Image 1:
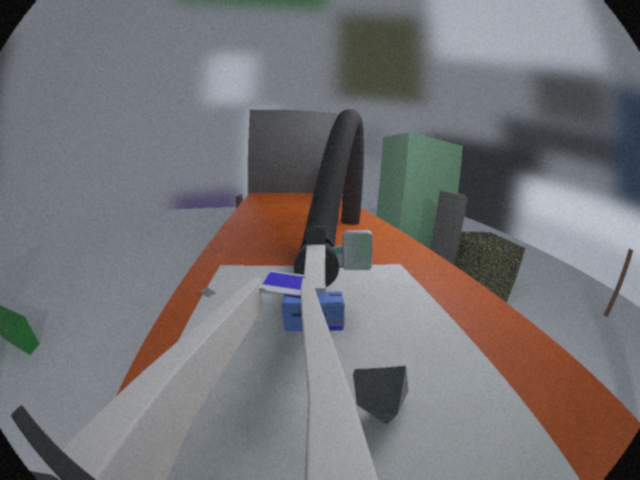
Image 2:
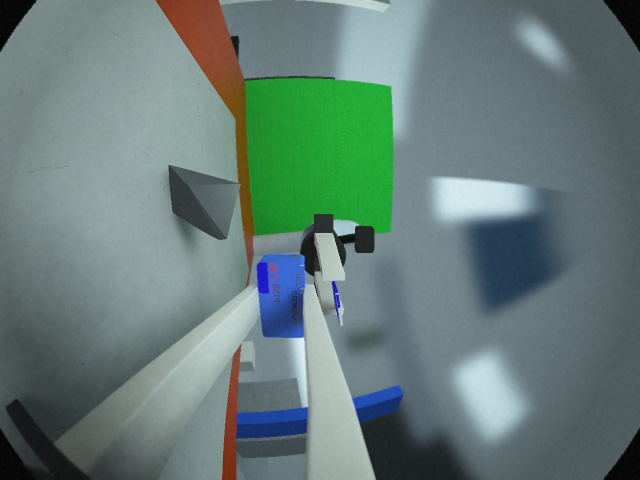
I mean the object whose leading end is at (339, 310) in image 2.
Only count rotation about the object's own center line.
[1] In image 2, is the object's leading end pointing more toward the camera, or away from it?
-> Toward
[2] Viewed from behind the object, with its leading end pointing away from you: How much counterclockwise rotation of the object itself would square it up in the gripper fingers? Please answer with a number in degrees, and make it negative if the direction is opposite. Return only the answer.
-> 8.9
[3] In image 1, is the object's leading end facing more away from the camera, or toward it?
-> Away
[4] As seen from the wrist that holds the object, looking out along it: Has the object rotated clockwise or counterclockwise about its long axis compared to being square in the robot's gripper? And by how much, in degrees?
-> 8.9° clockwise
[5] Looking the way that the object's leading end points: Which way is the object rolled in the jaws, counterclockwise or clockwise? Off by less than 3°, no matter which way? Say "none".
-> Clockwise
